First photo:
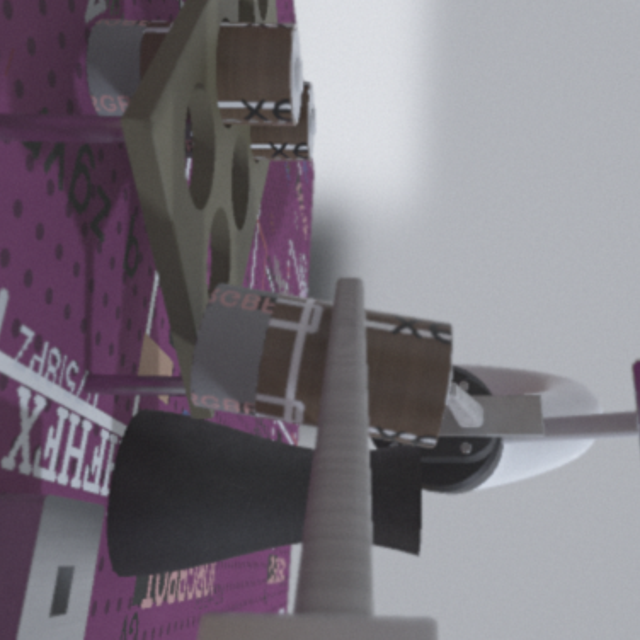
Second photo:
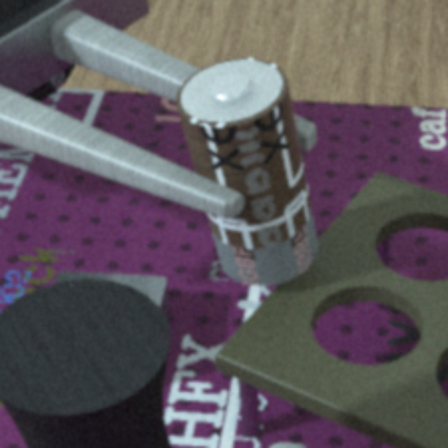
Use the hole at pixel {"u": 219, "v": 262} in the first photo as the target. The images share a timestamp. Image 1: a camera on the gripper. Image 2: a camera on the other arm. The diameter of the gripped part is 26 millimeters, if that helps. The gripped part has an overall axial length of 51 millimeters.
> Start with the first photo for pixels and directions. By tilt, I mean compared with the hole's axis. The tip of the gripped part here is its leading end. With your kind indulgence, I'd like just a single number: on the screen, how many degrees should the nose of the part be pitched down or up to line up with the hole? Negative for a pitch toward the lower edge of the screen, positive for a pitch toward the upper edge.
-8°
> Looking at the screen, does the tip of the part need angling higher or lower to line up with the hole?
Lower
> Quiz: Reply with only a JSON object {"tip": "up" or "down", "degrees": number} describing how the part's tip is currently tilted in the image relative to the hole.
{"tip": "up", "degrees": 8}
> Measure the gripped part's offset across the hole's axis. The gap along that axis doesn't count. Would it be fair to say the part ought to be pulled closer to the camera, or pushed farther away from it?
pushed
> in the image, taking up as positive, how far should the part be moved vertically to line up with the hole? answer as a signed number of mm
+19 mm
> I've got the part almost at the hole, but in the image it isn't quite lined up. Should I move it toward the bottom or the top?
top
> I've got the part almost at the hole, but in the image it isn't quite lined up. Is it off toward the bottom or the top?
bottom
